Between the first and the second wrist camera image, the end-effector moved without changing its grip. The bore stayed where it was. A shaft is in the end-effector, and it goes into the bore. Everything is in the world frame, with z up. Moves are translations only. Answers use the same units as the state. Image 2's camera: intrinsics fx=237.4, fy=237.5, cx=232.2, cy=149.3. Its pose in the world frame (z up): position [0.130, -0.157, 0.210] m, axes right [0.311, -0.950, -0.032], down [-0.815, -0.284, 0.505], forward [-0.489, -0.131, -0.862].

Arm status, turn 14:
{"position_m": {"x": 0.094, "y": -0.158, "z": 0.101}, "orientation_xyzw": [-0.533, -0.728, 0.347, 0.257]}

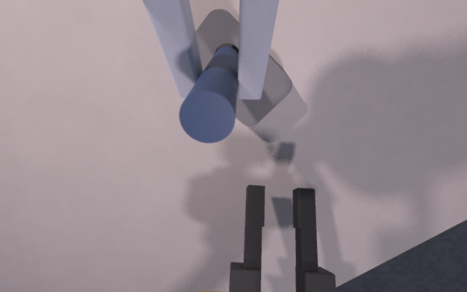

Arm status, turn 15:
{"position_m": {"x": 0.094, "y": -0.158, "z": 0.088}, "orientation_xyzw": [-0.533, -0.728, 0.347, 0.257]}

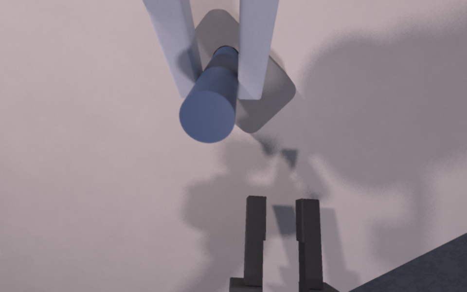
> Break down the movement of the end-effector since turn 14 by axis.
{"x": 0.000, "y": 0.000, "z": -0.013}

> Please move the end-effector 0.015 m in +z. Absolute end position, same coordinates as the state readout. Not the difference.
{"x": 0.094, "y": -0.158, "z": 0.103}

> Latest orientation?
[-0.533, -0.728, 0.347, 0.257]
